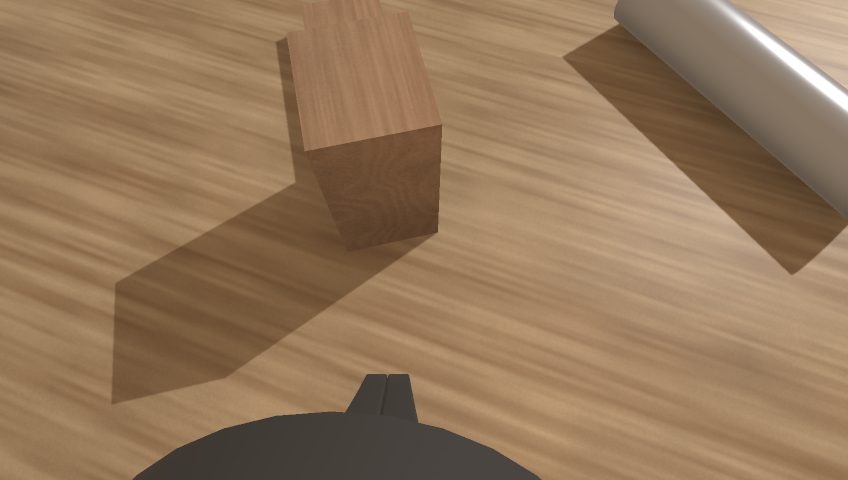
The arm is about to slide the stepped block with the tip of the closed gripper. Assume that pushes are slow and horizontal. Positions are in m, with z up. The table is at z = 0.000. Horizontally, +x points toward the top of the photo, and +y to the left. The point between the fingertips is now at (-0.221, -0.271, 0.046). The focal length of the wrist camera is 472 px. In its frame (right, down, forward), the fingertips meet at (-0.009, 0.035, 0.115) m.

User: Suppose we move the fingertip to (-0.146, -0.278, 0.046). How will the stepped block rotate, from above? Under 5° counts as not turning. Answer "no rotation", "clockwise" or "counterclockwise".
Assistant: counterclockwise
